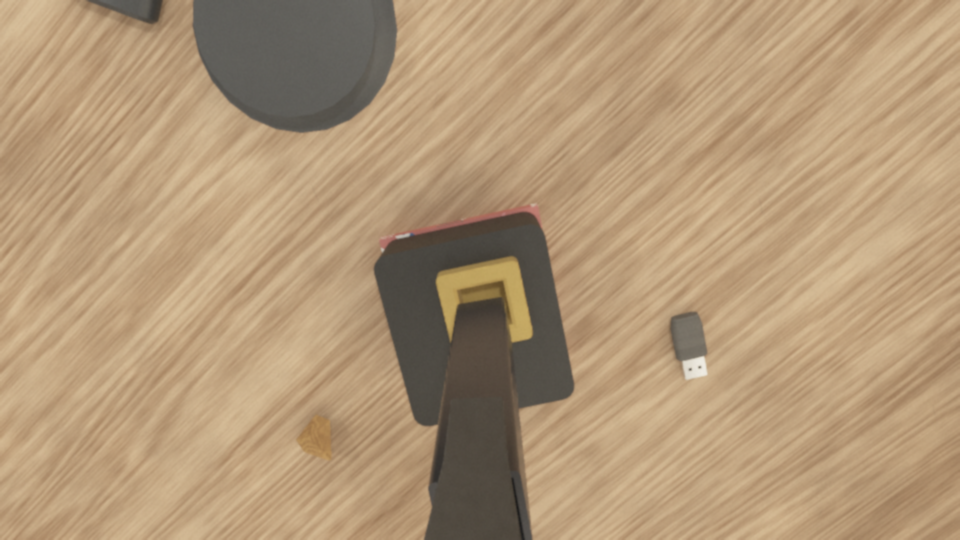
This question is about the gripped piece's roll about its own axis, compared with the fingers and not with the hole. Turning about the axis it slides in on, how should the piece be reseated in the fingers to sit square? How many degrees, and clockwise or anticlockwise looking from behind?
8 degrees clockwise
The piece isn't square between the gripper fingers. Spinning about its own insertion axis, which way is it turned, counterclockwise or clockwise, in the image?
counterclockwise
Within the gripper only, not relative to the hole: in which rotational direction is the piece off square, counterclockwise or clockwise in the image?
Counterclockwise
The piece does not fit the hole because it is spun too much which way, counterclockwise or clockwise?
clockwise
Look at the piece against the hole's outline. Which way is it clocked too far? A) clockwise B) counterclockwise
A
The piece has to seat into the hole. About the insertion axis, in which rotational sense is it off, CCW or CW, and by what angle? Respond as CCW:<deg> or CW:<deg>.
CW:2
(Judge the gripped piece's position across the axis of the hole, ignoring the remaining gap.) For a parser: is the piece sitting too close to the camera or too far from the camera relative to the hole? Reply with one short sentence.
It is too close to the camera.
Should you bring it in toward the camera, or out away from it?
Out away from it
